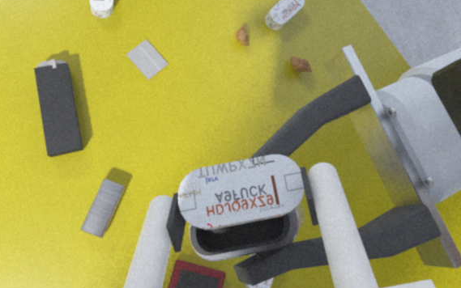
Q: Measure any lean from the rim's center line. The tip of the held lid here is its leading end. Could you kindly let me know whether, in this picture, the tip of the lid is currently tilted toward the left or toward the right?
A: The tip is tilted toward the left.
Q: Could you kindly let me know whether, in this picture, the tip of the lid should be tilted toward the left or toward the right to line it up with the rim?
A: The tip should be tilted toward the right.
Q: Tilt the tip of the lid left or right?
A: Right
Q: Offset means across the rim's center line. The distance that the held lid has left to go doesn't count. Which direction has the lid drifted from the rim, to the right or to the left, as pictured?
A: It has drifted to the right.
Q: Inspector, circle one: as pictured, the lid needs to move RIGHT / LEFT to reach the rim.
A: Left
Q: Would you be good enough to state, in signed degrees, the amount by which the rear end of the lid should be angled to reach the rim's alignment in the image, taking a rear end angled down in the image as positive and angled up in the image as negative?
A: +5°
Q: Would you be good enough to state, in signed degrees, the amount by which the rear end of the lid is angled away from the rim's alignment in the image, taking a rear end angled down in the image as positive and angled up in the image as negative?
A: -5°
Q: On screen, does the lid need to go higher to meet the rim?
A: No
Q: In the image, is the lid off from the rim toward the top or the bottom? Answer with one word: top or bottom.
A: top
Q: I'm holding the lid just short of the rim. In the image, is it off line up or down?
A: up
